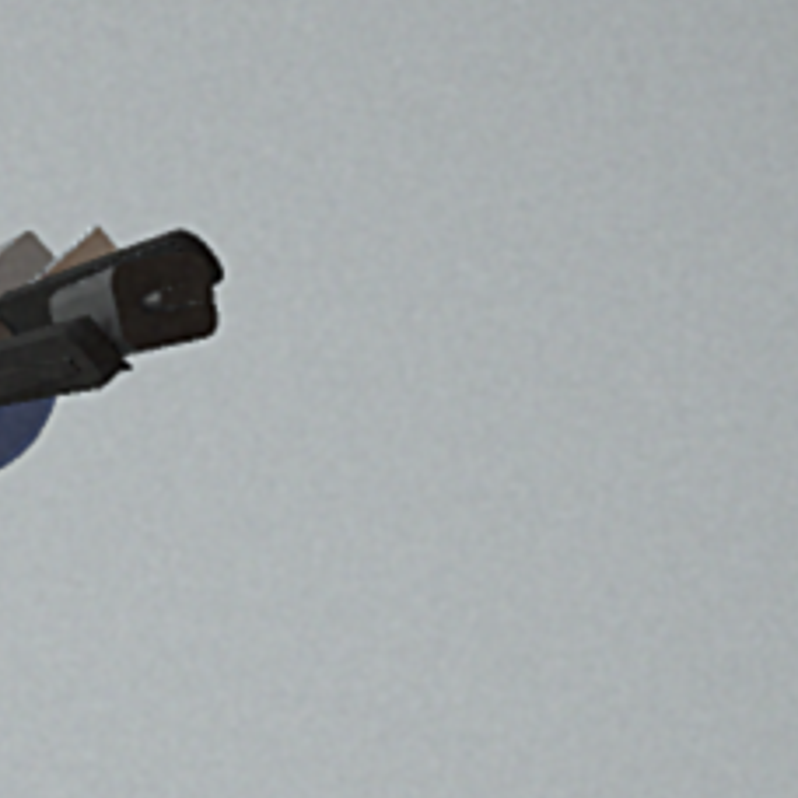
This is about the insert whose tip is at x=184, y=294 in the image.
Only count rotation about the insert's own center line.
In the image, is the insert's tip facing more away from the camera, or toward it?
toward
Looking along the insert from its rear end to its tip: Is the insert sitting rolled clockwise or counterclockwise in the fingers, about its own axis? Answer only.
counterclockwise
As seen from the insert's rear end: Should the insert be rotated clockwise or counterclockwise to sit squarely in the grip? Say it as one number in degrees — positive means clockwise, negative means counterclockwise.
29
